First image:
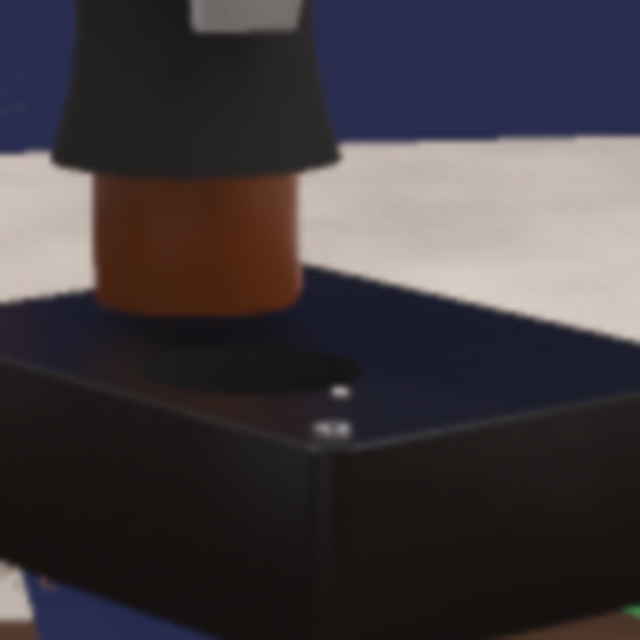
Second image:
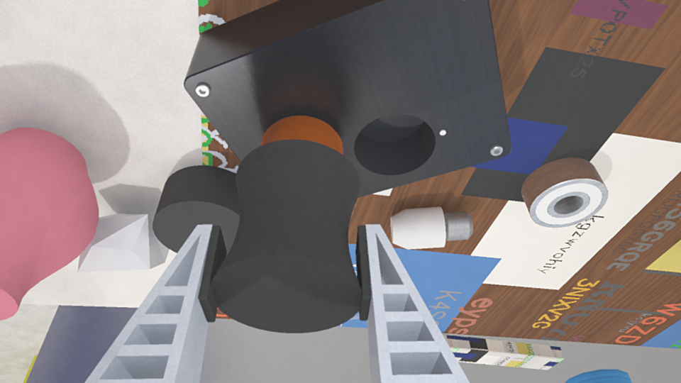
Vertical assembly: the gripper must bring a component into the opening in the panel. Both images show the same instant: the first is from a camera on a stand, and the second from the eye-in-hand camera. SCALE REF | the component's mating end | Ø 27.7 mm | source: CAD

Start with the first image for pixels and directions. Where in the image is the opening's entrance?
(250, 369)
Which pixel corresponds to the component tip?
(196, 300)
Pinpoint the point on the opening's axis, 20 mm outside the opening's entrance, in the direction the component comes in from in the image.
(251, 214)
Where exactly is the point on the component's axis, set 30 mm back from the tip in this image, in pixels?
(194, 76)
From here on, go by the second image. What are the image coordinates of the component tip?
(302, 146)
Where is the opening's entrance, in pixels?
(394, 146)
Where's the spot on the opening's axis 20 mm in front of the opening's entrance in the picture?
(401, 188)
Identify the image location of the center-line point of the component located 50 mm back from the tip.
(289, 270)
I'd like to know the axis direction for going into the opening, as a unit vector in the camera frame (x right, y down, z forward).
[-0.03, -0.74, 0.68]
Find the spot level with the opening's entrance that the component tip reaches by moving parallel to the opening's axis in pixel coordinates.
(302, 141)
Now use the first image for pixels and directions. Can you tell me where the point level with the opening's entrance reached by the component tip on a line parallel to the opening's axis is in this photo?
(196, 318)
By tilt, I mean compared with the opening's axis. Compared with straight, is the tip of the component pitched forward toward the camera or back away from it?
The tip is pitched forward toward the camera.
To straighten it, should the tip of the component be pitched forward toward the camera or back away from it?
The tip should be pitched back away from the camera.
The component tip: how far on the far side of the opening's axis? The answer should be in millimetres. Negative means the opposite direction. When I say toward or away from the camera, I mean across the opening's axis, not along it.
+31.5
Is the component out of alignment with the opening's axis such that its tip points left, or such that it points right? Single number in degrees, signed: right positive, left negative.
+1
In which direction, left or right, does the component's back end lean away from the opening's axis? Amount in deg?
left, 1°
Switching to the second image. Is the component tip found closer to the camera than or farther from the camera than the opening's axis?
closer
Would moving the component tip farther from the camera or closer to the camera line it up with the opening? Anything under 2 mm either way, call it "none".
farther
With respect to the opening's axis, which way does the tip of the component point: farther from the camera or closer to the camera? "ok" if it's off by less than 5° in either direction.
ok
